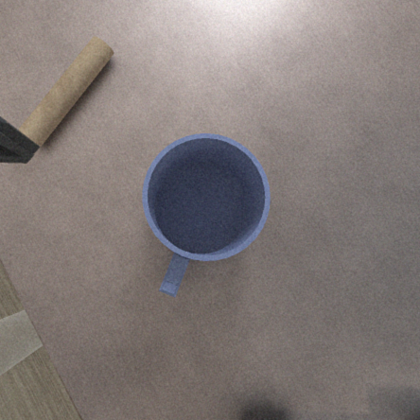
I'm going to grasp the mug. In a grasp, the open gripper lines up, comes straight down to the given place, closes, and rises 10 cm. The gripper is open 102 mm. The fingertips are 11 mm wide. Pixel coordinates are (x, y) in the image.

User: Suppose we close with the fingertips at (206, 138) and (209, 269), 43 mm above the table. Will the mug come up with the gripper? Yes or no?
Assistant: Yes
